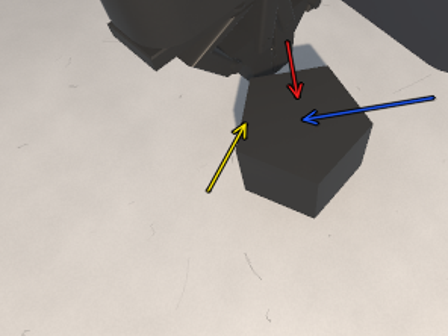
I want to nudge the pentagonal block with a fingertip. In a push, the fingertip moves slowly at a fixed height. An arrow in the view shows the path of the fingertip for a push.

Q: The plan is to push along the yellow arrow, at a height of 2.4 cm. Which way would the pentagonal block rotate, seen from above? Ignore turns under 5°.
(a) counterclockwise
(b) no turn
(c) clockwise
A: c
